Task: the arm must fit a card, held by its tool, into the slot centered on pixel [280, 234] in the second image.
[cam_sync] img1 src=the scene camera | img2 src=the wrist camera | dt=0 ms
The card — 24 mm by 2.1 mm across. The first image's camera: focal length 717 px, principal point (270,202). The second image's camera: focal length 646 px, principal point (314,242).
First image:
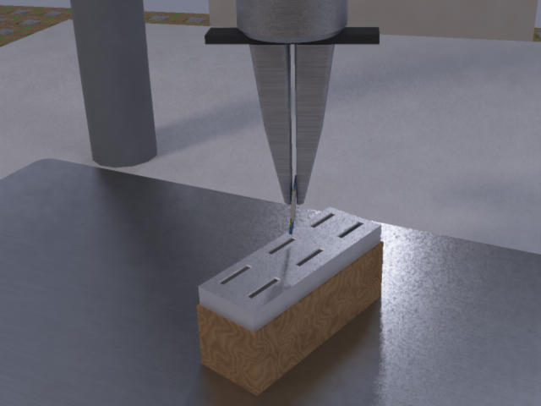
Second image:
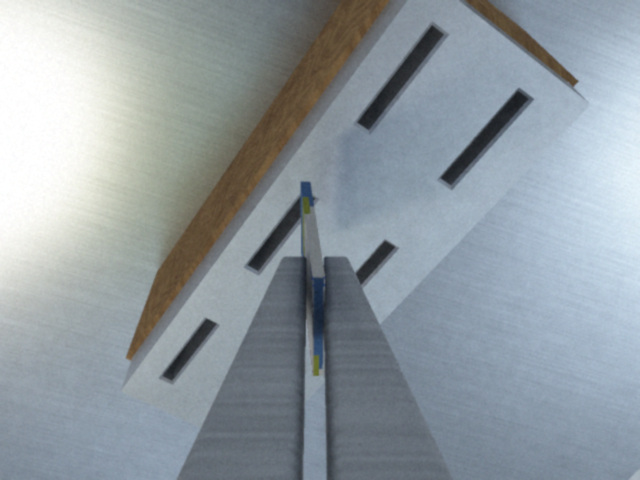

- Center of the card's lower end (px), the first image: (292,225)
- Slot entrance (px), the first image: (281,245)
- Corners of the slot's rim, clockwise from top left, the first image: (267,252), (291,237), (295,238), (271,253)
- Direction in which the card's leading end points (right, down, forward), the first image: [-0.05, 0.86, 0.51]
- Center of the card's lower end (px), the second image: (305,229)
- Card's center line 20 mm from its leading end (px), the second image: (313,286)
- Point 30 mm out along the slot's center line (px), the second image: (273,312)
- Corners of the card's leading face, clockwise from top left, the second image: (300,181), (310,180), (310,272), (301,272)
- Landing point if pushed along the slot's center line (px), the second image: (306,204)
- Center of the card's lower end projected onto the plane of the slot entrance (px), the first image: (292,239)

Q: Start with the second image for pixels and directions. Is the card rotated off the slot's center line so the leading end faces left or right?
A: Left

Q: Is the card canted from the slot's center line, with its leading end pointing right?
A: No

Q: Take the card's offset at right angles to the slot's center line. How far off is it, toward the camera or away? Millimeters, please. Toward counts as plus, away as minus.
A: +8.7 mm

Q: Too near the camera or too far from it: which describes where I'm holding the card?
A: Too near the camera.

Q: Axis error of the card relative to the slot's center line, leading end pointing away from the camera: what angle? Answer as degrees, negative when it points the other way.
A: -3

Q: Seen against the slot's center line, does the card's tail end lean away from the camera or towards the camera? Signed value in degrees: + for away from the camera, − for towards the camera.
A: +3

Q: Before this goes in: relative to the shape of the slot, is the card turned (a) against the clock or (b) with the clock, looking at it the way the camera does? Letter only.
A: a

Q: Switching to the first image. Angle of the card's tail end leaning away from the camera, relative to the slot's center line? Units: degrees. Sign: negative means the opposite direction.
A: -3

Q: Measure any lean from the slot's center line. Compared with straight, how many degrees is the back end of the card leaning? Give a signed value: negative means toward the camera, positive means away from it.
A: -3°
